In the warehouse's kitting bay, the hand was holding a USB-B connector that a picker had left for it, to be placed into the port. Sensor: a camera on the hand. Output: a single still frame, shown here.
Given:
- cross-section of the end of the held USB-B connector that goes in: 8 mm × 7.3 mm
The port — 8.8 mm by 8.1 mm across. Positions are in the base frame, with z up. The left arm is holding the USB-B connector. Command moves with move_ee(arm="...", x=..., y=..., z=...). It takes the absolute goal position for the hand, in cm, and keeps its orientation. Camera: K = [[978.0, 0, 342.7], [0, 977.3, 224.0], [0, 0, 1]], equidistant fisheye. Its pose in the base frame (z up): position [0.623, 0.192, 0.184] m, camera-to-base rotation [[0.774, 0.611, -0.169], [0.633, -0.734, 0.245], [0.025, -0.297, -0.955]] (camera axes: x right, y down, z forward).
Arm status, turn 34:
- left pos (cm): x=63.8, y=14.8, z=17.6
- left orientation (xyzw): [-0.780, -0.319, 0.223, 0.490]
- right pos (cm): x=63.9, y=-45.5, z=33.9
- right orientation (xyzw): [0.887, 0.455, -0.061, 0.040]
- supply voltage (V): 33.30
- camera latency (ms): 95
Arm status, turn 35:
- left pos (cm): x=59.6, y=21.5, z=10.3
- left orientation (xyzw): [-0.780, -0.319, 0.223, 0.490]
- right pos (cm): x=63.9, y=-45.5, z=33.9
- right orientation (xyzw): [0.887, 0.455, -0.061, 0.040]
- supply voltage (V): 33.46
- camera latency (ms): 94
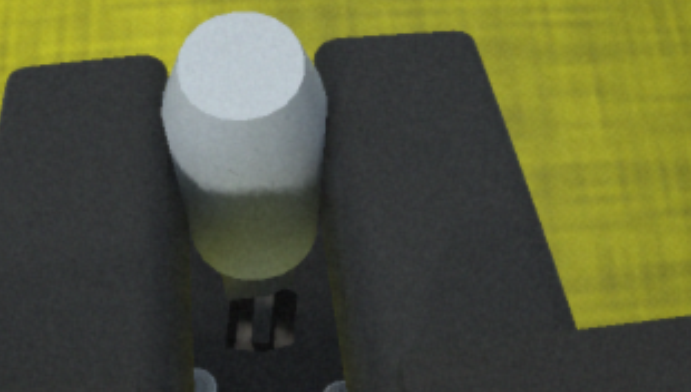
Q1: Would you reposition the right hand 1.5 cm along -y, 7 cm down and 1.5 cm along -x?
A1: move_ee(arm="right", x=62.4, y=-47.0, z=26.9)

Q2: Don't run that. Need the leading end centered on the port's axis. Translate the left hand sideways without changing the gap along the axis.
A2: move_ee(arm="left", x=59.8, y=21.3, z=10.3)
